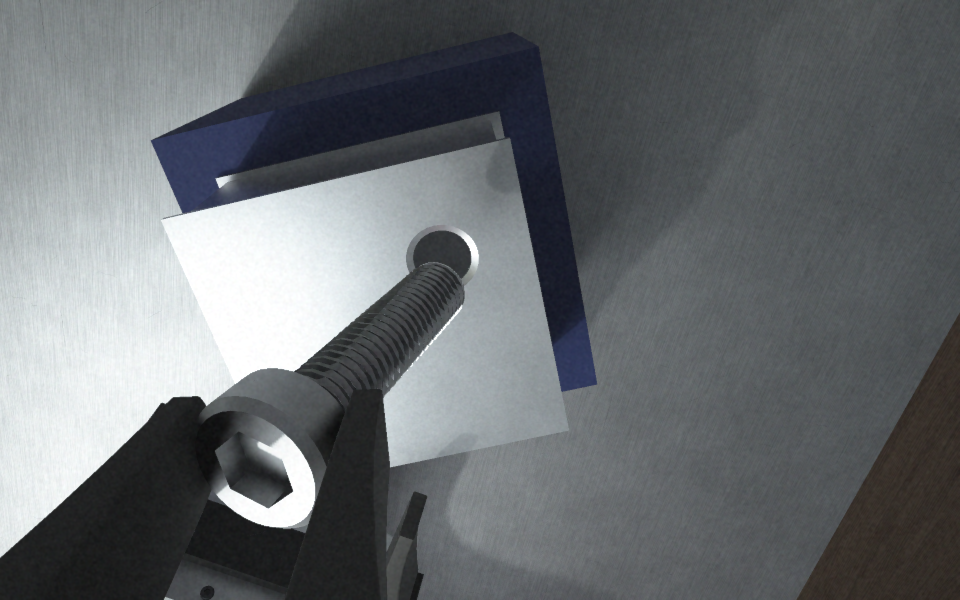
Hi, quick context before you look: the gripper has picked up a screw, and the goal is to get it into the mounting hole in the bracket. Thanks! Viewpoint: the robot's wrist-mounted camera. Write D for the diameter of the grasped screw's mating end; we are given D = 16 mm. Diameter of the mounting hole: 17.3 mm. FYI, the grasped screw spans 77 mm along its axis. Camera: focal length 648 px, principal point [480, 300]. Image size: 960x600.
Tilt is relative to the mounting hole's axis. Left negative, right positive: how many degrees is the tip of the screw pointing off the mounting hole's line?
21°
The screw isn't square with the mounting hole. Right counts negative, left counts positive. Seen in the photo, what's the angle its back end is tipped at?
21°
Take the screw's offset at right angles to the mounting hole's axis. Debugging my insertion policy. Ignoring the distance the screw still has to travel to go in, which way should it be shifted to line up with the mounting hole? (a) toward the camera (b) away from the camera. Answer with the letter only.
b
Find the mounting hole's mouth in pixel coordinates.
[442, 259]
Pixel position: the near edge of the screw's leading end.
[438, 263]
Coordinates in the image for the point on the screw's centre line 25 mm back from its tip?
[396, 330]
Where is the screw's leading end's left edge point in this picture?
[411, 284]
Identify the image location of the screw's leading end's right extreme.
[464, 295]
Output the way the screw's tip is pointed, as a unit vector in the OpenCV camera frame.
[0.32, -0.38, 0.87]
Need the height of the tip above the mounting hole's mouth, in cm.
2.49
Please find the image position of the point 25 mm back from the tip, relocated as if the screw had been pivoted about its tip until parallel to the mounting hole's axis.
[435, 335]
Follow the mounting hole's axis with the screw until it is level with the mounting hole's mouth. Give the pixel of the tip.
[439, 255]
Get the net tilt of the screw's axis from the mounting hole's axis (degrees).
21
